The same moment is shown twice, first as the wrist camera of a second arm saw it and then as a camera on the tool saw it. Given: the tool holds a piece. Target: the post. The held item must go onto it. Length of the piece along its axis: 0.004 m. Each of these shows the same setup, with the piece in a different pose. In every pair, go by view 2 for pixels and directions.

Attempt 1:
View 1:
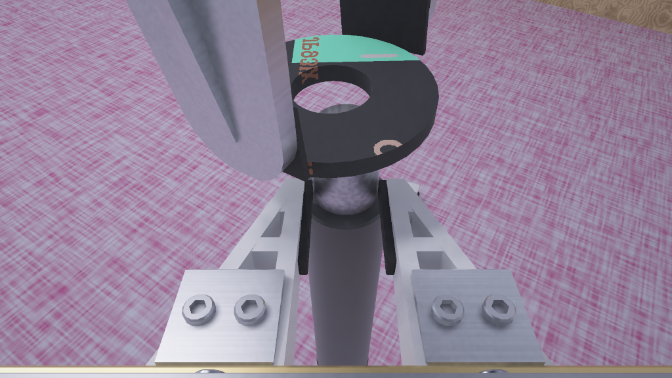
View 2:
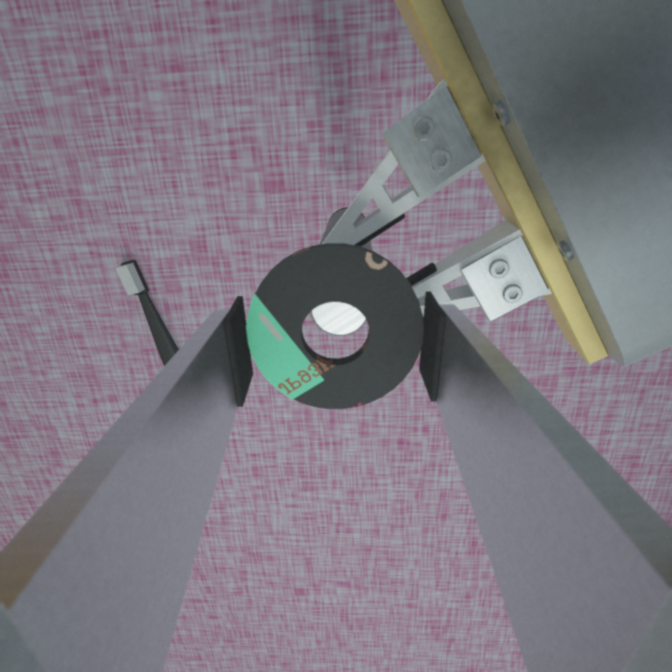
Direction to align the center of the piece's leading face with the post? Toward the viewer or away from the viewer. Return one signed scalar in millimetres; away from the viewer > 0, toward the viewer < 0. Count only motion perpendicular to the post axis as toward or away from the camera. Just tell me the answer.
-4.4

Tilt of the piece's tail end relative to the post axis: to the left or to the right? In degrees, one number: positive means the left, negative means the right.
-2
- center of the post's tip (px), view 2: (339, 309)
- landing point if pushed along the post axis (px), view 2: (335, 324)

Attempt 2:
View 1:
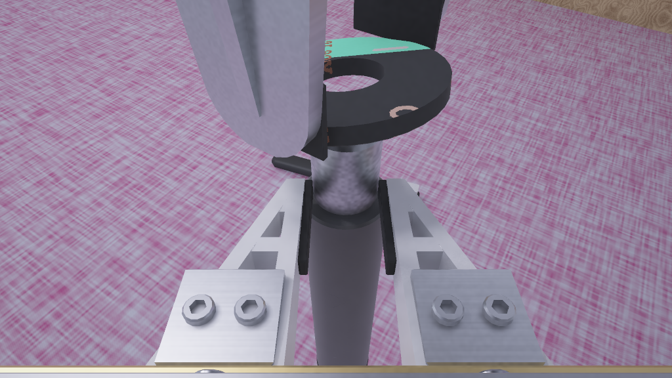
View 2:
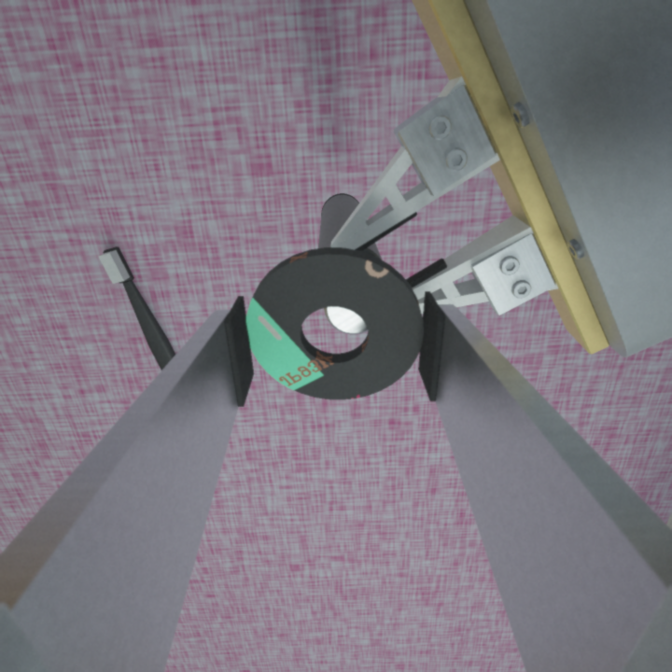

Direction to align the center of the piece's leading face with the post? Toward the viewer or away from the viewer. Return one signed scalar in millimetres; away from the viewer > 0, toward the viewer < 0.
-3.1

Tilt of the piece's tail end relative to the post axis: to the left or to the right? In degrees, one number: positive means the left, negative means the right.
4
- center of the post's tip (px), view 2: (354, 308)
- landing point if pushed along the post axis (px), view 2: (335, 321)

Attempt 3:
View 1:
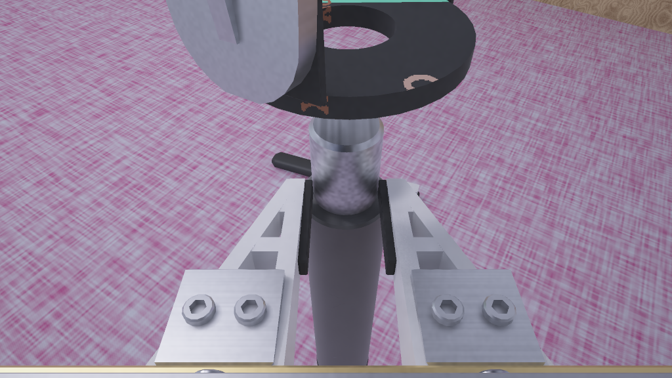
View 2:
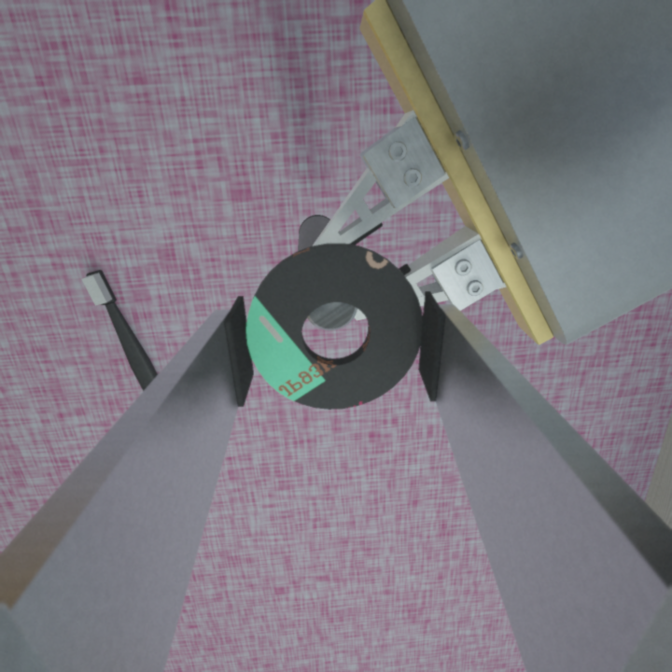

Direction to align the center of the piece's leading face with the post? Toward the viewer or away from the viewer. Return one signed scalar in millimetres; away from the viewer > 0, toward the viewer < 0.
0.0

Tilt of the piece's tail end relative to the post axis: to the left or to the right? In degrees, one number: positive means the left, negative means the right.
0
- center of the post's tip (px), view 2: (331, 306)
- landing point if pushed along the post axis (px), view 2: (331, 306)

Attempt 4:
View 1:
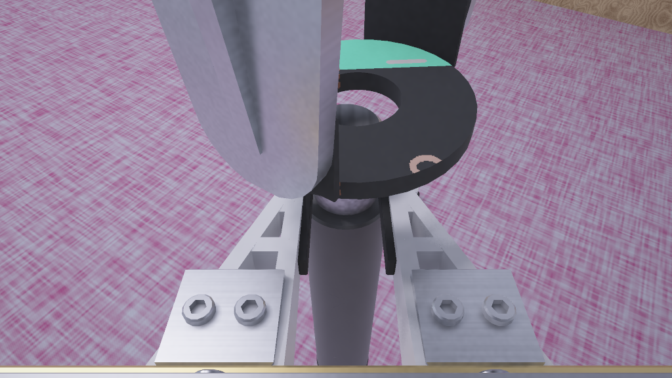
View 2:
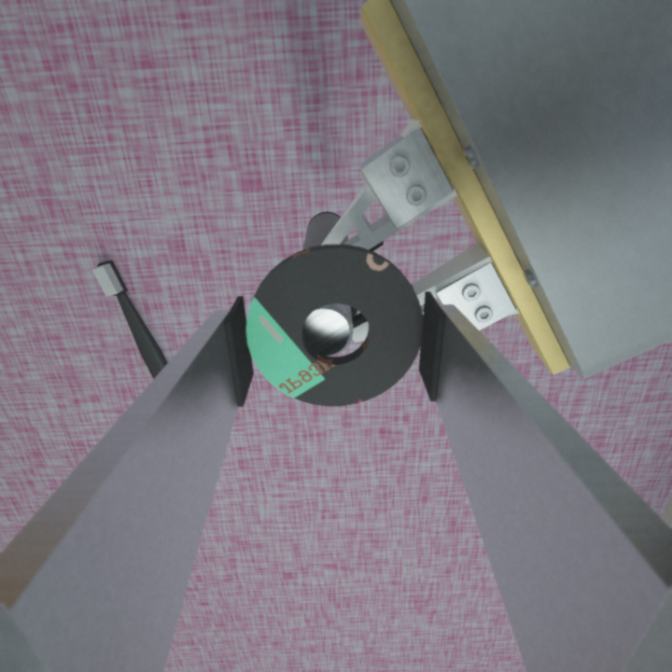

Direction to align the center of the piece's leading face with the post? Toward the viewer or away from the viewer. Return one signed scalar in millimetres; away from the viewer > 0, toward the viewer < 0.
4.3

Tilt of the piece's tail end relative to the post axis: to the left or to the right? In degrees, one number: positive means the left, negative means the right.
-2
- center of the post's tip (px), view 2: (323, 333)
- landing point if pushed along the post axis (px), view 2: (335, 318)

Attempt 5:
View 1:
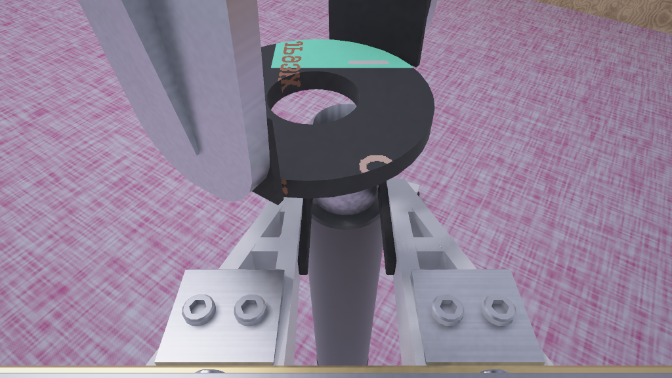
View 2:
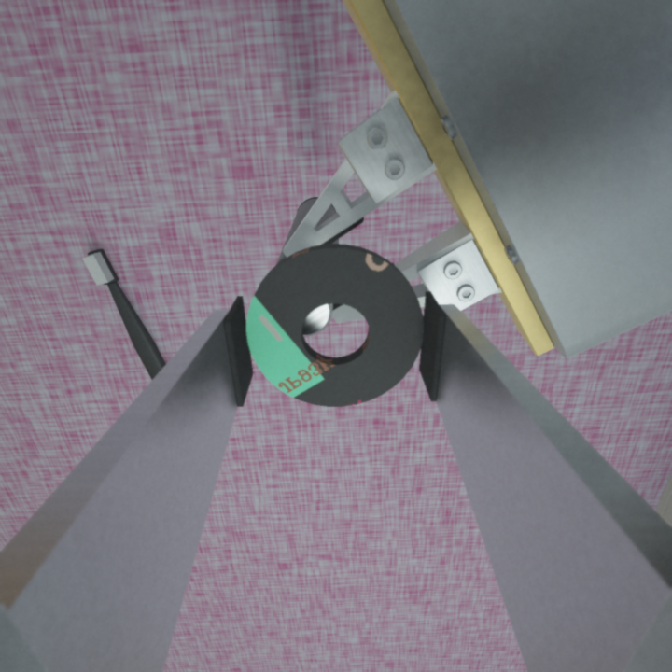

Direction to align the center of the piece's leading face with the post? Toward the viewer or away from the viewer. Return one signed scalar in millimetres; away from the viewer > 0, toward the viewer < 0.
-0.9

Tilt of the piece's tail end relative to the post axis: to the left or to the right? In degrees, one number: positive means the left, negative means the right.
0
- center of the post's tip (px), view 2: (302, 311)
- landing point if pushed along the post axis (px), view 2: (335, 316)

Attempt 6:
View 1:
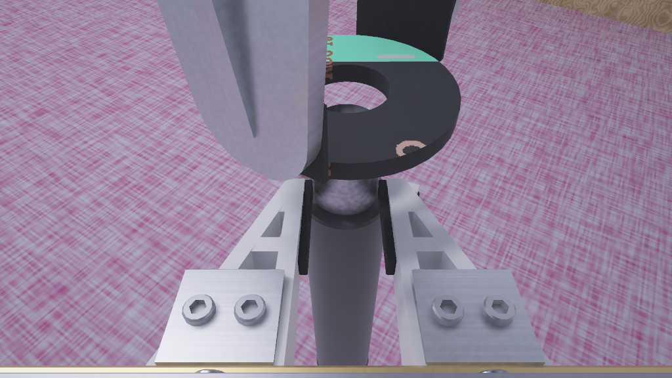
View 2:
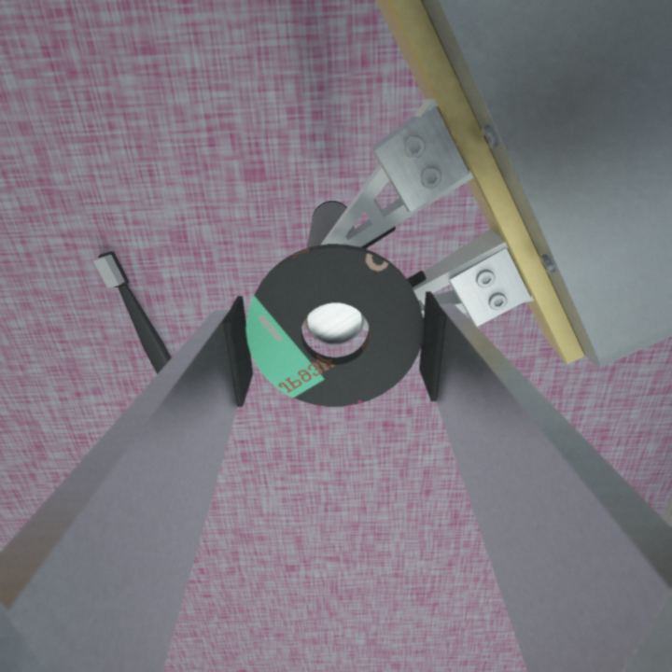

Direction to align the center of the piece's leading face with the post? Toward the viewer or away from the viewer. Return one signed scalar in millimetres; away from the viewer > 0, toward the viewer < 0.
0.2

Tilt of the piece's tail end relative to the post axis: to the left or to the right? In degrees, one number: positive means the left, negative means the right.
0
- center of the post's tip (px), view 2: (334, 320)
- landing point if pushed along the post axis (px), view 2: (335, 320)
